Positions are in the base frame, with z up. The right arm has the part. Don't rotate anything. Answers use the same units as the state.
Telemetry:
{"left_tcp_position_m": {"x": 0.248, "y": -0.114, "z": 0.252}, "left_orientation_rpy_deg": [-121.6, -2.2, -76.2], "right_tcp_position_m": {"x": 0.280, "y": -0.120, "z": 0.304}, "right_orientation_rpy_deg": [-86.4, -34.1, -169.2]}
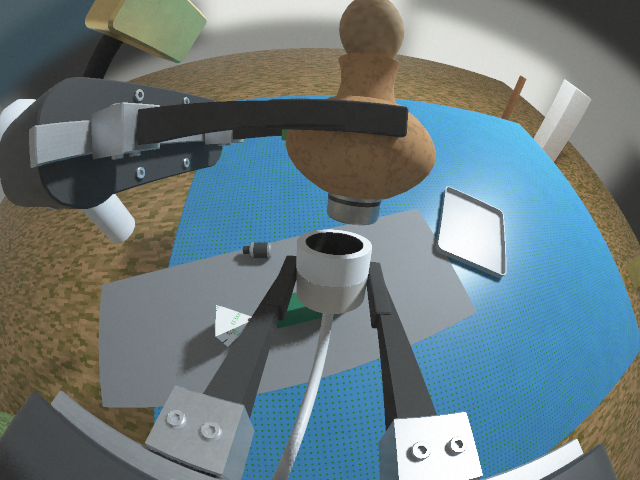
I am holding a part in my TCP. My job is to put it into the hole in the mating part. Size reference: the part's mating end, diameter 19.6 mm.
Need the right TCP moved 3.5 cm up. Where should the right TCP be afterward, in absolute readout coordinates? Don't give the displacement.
{"x": 0.280, "y": -0.120, "z": 0.339}
